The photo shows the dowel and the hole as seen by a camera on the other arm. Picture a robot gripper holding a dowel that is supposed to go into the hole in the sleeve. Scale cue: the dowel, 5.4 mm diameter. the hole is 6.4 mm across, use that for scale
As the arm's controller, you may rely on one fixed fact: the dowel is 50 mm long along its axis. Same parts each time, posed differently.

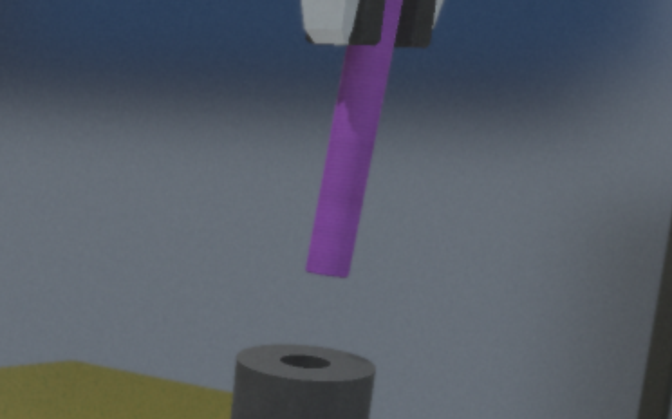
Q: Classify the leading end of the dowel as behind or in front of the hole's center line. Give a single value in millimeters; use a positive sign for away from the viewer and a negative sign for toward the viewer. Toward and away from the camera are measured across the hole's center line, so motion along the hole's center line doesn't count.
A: 2.8
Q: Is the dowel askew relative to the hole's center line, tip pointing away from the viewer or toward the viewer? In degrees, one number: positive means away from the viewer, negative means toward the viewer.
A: -8
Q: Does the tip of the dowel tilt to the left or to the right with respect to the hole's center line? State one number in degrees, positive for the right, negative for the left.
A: -4

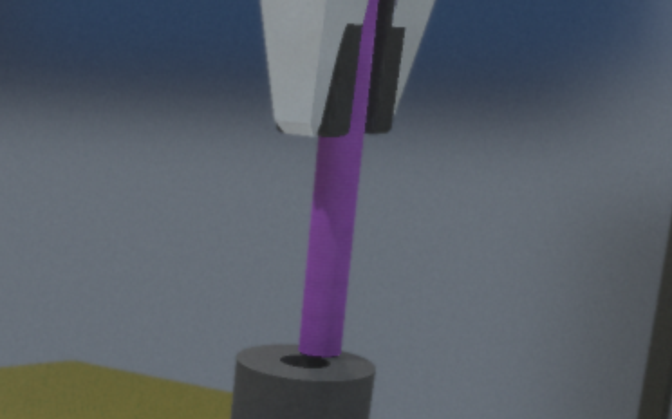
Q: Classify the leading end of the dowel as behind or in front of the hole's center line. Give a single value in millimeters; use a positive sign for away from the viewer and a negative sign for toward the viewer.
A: 4.0
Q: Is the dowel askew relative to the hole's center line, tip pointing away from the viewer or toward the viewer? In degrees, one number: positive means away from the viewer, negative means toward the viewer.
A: -1
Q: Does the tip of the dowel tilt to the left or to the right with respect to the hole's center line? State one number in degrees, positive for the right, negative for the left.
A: 1

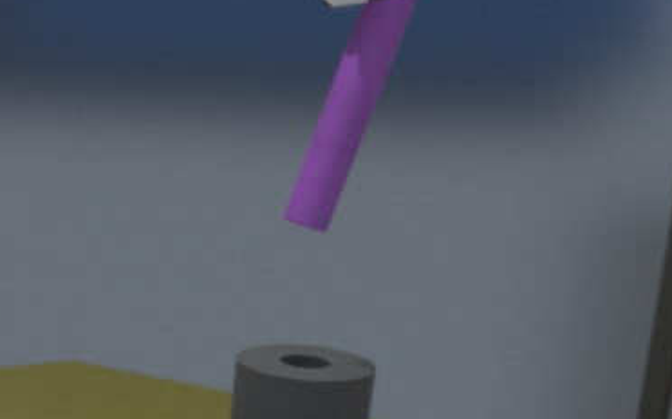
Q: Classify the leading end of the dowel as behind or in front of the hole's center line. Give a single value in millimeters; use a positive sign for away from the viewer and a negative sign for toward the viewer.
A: -2.6
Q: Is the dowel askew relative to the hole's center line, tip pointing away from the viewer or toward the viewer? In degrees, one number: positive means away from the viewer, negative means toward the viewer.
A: -10
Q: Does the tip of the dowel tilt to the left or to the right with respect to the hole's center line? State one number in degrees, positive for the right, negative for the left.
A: -15

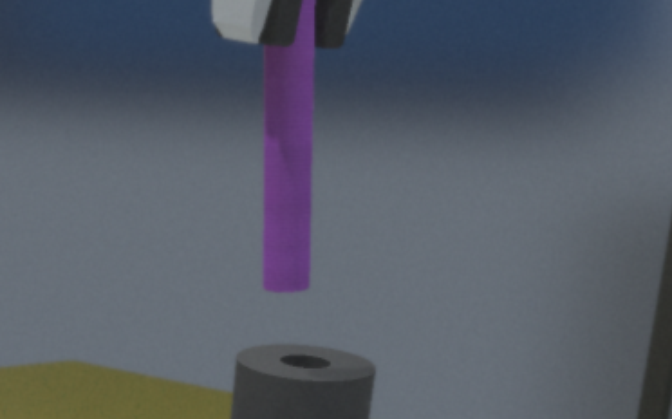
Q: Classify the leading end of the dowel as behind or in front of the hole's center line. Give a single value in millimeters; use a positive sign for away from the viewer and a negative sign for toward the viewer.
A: -7.2
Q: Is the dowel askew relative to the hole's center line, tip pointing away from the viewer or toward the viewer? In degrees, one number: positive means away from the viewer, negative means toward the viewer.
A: -2
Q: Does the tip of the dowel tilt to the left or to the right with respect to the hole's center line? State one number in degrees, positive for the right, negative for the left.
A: 5

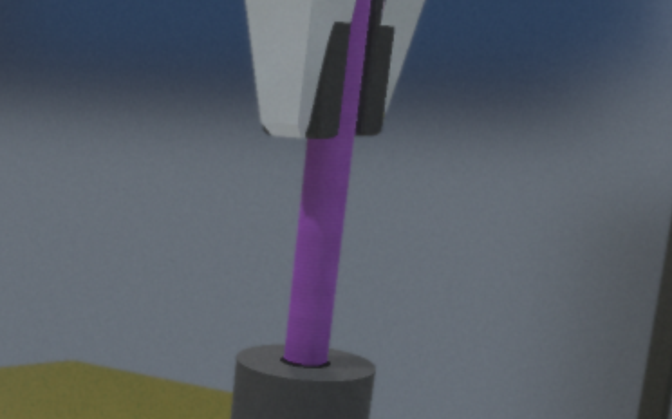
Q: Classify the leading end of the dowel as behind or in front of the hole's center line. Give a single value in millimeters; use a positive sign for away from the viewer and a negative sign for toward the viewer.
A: 0.0
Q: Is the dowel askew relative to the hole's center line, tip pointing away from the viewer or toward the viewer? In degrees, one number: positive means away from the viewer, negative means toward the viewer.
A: 0
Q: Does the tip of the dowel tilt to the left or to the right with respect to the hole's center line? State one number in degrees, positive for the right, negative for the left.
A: 0

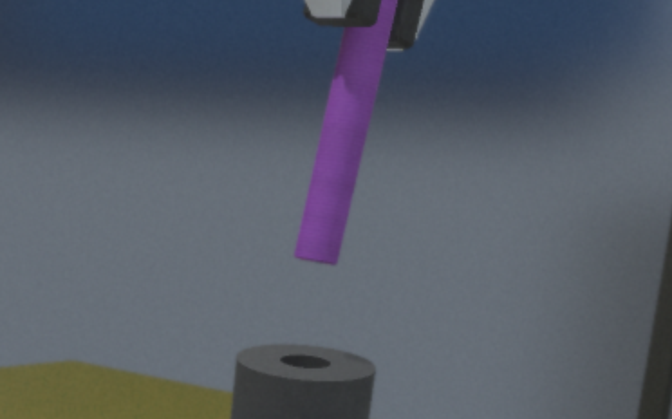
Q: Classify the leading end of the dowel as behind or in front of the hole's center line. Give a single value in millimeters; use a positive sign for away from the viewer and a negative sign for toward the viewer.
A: 2.0
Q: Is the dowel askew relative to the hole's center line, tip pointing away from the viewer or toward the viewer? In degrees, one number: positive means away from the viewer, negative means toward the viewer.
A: -11
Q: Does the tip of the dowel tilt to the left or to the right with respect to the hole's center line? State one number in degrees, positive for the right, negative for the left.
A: -6

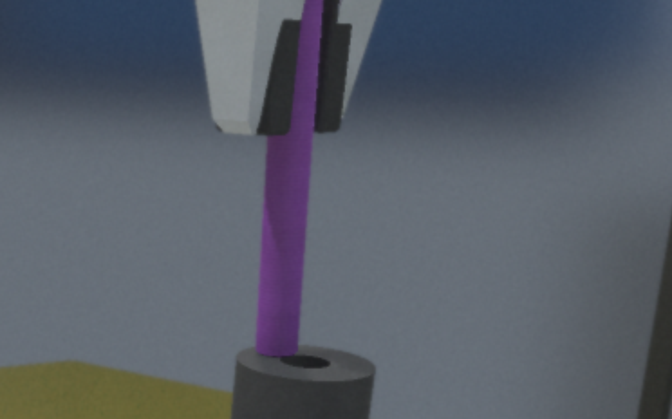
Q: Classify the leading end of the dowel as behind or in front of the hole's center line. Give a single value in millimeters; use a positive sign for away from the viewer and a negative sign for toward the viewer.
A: 2.5
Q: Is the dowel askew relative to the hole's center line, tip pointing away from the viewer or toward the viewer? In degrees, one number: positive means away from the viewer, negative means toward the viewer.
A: 4
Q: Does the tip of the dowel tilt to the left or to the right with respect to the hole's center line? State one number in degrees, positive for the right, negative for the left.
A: 2
